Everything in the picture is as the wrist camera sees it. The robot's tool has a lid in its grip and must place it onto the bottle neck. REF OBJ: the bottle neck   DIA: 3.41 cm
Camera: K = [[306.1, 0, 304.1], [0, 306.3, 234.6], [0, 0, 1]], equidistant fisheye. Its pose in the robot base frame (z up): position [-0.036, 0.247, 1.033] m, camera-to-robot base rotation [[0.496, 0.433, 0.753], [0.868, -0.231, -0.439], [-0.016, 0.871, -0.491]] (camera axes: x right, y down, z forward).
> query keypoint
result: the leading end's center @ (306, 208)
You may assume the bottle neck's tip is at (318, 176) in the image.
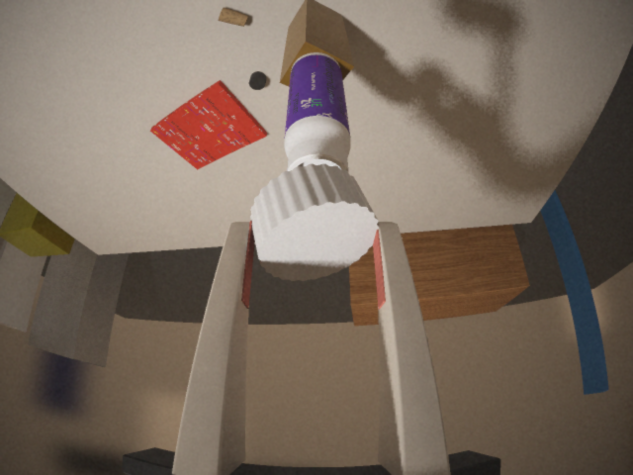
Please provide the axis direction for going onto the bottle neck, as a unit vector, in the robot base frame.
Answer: [0.00, 0.00, -1.00]

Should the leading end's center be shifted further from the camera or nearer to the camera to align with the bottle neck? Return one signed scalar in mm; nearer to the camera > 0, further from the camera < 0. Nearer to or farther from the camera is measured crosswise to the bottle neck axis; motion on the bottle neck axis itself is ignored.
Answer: -41.5

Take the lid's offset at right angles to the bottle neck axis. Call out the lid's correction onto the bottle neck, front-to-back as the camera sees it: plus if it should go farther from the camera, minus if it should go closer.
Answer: +41.5 mm

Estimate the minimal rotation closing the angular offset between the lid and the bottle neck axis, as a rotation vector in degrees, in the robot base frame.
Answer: [18, 0, 0]

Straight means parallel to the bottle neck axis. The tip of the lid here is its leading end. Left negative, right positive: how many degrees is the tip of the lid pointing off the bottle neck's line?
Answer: -16°

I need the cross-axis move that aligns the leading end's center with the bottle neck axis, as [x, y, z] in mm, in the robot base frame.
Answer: [38.8, -15.5, 0.0]

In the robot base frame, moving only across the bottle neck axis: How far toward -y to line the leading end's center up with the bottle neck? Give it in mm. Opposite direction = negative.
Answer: +15.5

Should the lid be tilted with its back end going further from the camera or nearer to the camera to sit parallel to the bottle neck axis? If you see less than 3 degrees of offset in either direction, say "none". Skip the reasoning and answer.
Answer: further

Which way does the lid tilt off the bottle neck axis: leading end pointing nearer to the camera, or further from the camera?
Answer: further

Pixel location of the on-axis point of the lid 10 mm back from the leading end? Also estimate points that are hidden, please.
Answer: (314, 230)

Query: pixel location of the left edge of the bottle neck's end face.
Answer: (288, 176)

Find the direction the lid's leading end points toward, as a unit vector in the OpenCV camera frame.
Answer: [-0.26, -0.76, 0.60]

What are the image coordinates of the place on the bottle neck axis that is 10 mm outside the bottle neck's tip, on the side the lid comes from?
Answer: (318, 190)

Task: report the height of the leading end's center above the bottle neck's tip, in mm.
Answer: 49.9

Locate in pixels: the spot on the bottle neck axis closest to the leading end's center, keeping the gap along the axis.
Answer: (318, 259)

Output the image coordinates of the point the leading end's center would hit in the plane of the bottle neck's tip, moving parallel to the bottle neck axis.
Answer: (308, 117)
